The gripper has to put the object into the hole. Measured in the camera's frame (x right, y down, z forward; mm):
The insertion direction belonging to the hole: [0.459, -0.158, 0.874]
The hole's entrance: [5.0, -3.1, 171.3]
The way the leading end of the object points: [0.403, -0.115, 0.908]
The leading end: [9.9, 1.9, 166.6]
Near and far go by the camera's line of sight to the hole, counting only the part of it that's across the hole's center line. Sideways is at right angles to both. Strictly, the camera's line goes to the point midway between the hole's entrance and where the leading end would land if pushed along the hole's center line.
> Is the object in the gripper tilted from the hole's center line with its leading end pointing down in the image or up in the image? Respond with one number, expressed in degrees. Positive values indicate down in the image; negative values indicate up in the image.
1
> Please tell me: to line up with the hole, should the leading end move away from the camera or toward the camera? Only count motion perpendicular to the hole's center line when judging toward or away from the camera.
Away
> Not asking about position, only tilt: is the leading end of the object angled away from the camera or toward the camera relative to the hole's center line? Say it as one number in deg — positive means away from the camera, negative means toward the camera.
4
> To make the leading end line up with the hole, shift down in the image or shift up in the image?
Up
